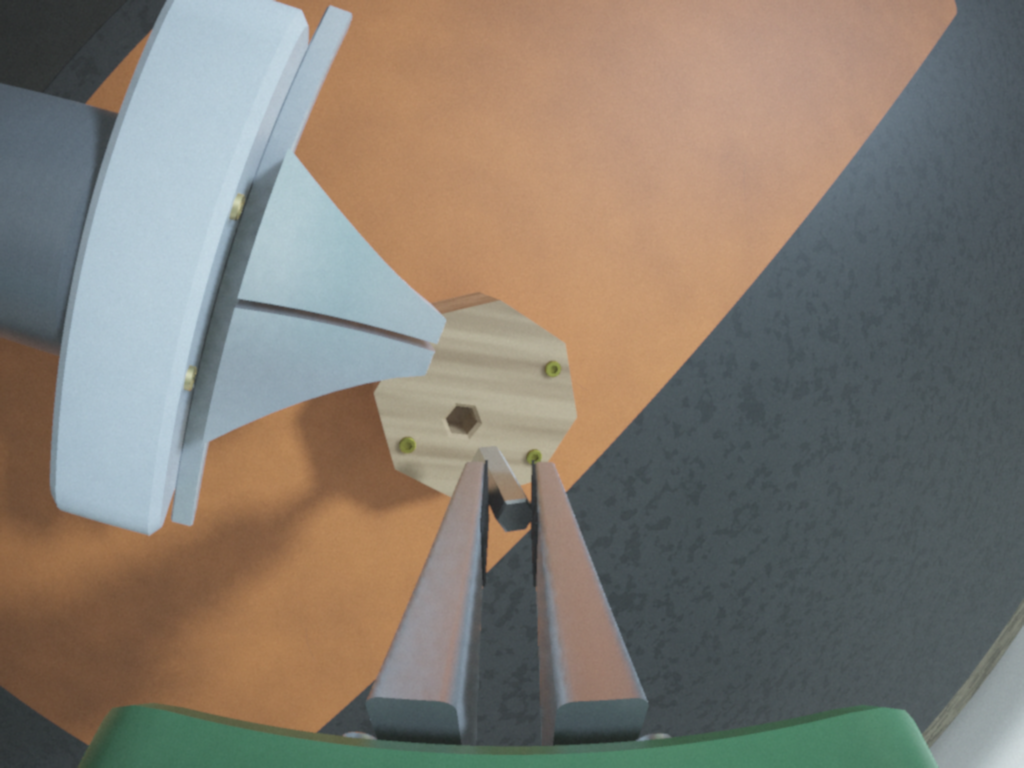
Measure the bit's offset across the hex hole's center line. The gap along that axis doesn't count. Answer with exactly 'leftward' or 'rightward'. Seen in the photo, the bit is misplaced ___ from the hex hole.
rightward
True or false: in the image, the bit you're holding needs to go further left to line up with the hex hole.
True
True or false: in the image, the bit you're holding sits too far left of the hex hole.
False
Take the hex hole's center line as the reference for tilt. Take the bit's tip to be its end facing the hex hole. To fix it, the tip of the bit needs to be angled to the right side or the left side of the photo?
It needs to be angled to the left side.
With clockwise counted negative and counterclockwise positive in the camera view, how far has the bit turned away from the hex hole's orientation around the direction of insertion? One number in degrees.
+13°
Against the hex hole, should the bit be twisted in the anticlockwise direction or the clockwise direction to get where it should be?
clockwise
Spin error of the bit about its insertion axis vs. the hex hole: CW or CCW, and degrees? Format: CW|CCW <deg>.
CCW 13
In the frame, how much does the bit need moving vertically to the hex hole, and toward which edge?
4.7 mm, toward the top edge
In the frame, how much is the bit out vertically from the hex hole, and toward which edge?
4.7 mm, toward the bottom edge
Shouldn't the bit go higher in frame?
Yes
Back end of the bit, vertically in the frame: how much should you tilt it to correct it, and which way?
3°, up
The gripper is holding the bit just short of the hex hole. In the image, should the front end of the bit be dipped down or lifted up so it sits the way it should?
down
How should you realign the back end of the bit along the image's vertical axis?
Tilt it up
